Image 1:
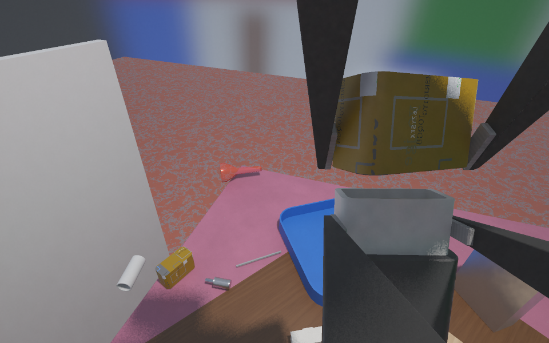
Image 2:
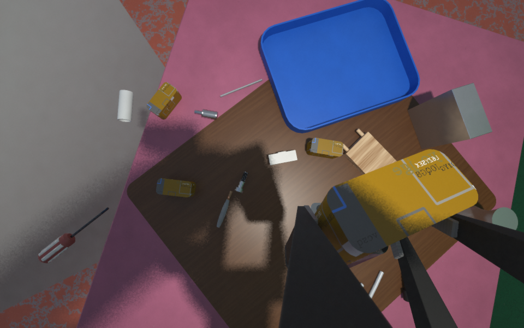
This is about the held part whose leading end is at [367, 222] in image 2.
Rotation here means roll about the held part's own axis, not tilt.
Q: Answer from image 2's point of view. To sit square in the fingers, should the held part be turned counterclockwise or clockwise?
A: clockwise
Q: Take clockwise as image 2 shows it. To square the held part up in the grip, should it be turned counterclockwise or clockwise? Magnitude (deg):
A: clockwise, 22.9°
